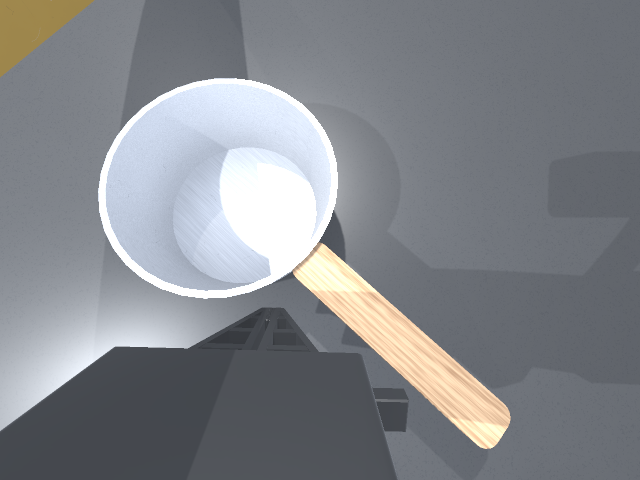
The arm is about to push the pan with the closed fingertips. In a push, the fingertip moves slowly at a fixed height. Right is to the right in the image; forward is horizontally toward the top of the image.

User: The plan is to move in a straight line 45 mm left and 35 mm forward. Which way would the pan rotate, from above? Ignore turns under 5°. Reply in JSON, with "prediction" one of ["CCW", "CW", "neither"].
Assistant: {"prediction": "CW"}
